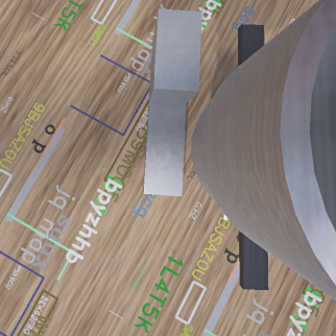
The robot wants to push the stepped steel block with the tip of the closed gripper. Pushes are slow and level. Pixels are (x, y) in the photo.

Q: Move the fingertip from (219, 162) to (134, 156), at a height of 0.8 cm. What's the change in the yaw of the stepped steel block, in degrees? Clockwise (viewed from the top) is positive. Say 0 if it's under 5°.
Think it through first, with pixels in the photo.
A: In the photo, it goes mostly left.
The center of mass is at (170, 86). Projected to the push's height, it's at (167, 90).
The push's line passes below the center of mass.
Pushing left, below the center of mass, turns it clockwise.
Answer: 38
